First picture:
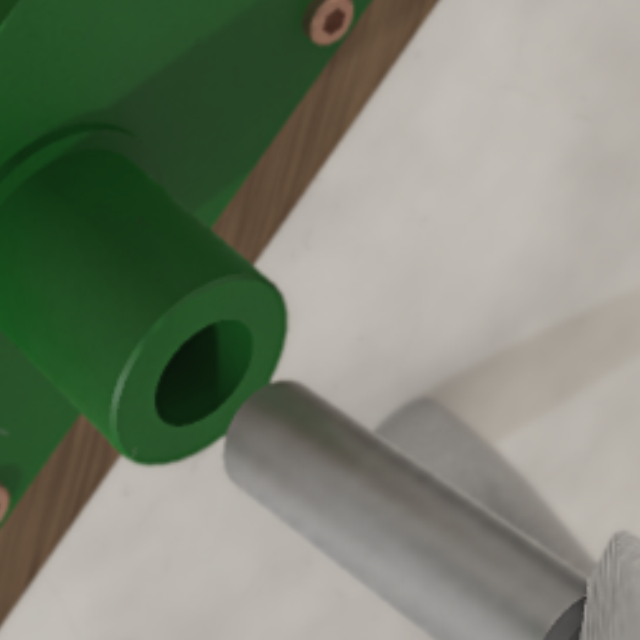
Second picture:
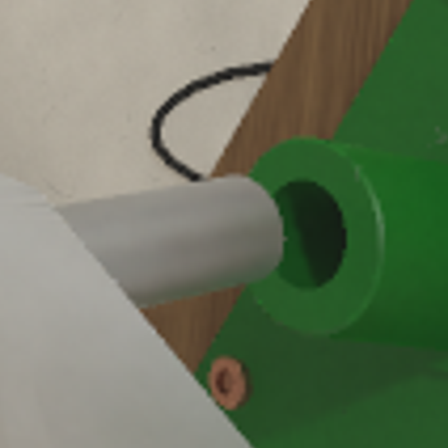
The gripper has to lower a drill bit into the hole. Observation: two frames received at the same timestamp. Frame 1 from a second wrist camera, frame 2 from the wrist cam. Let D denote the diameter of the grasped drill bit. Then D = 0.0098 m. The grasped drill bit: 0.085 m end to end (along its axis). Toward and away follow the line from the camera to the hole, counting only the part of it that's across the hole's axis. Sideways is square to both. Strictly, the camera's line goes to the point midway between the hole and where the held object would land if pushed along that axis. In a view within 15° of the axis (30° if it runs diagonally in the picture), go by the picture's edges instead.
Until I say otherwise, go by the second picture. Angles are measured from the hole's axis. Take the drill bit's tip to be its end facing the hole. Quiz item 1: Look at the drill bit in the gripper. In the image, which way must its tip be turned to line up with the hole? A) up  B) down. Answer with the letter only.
B
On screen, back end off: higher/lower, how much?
Lower, 12°
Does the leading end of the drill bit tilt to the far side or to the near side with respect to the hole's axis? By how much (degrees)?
far side, 4°
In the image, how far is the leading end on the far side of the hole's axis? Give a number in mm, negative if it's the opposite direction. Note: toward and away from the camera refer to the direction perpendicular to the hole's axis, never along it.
-0.2
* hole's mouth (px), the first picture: (204, 373)
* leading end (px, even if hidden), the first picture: (264, 430)
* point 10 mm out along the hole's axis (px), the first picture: (277, 440)
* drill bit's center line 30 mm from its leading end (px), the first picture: (507, 607)
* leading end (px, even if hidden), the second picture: (248, 226)
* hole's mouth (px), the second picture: (304, 233)
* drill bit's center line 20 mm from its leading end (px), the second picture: (114, 254)
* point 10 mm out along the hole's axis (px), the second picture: (237, 223)
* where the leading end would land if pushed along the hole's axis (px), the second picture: (305, 235)
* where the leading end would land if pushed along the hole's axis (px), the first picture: (203, 372)
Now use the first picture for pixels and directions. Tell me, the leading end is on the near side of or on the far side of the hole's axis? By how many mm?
near side, 0.2 mm
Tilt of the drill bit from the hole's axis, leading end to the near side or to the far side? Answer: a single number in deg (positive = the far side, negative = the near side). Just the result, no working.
12
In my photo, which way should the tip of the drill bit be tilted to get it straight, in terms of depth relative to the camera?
Toward the camera
